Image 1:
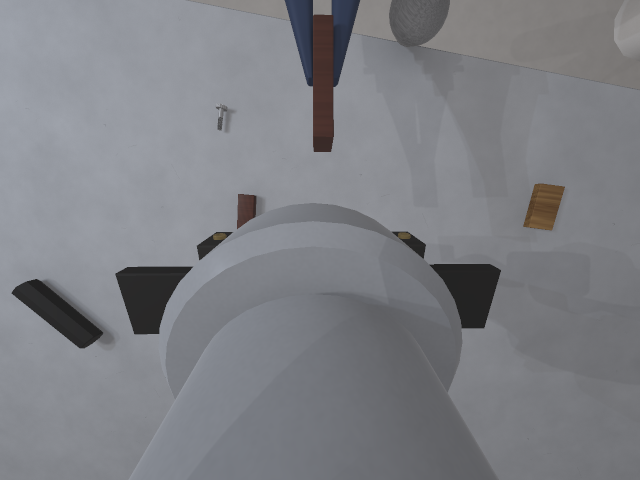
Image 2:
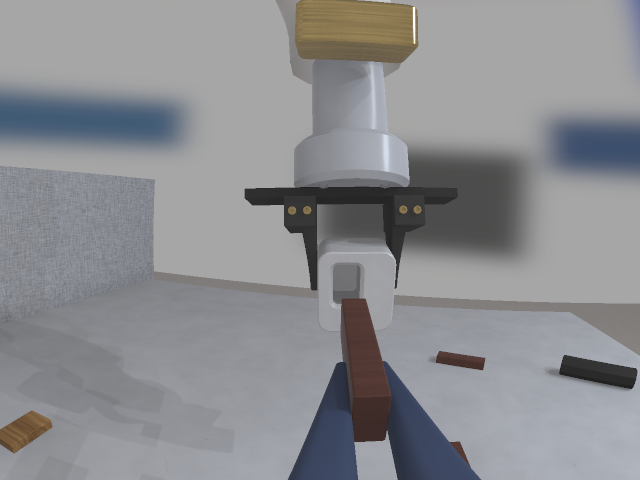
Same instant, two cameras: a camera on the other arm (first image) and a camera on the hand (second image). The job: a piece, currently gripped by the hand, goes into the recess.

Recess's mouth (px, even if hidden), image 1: [322, 217]
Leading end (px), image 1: [322, 144]
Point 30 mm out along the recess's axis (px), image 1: [322, 162]
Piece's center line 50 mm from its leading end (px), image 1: [322, 55]
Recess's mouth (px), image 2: [346, 286]
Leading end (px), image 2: [353, 317]
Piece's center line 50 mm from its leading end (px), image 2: [365, 391]
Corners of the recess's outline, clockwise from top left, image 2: [333, 266], [361, 266], [359, 305], [332, 305]
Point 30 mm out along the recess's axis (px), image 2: [351, 312]
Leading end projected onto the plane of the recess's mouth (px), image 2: [346, 283]
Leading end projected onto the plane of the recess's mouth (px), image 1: [323, 216]
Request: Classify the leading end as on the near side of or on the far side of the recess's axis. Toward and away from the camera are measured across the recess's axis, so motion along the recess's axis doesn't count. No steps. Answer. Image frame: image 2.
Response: Near side
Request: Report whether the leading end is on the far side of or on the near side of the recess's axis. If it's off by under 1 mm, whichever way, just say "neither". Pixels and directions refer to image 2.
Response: Near side
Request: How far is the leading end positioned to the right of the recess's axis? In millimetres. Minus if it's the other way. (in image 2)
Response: 0
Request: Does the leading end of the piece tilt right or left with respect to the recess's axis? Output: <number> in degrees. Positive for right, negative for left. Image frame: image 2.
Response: 0
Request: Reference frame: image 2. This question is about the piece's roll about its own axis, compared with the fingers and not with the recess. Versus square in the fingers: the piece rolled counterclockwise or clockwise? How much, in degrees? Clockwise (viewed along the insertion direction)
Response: 0°
